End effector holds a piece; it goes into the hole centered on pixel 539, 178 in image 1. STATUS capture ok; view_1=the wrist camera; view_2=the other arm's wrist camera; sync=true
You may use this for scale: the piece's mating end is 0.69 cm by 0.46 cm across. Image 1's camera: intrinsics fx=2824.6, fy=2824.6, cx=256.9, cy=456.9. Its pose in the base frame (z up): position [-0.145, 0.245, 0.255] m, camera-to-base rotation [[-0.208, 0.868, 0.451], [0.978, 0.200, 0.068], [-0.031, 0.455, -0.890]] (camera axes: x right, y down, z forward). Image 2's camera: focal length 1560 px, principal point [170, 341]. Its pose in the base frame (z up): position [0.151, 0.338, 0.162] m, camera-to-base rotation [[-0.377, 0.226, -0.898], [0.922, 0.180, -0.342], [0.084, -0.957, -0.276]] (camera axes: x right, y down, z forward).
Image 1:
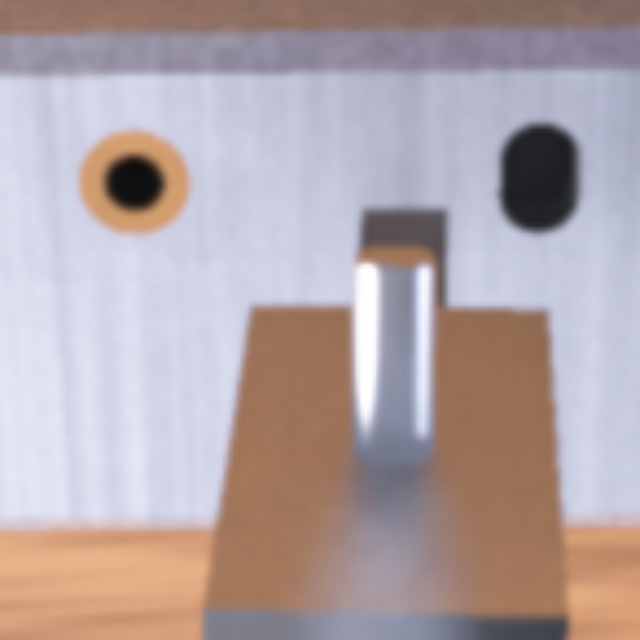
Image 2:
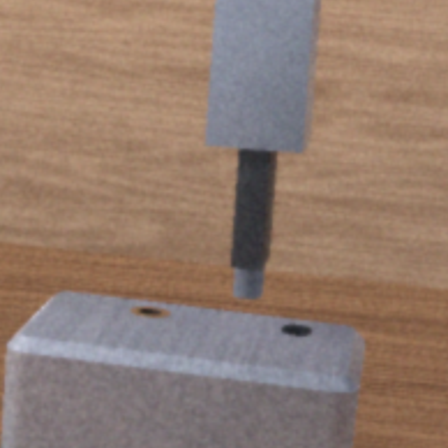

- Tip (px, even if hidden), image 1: [404, 284]
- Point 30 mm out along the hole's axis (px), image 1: [574, 395]
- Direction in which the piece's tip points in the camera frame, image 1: [0.06, -0.41, 0.91]
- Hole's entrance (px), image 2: [296, 330]
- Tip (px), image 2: [248, 294]
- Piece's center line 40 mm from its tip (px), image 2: [266, 41]
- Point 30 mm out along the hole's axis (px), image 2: [317, 147]
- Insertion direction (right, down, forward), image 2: [-0.08, 0.96, 0.28]
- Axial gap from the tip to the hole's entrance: 6.0 mm
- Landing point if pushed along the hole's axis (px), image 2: [244, 330]
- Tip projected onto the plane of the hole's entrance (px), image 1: [403, 245]

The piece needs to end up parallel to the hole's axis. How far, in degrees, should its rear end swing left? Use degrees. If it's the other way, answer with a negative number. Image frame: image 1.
-1

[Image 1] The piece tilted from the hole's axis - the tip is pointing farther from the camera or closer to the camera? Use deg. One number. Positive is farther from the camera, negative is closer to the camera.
3

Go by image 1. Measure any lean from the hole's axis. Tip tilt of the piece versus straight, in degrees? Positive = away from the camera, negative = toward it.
+3°

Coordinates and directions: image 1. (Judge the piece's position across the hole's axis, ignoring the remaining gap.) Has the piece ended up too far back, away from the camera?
Yes

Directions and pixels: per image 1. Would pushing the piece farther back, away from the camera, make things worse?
Yes

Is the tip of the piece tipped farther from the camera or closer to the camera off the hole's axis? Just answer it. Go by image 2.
Closer

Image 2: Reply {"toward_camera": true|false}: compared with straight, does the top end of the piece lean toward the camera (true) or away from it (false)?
{"toward_camera": false}
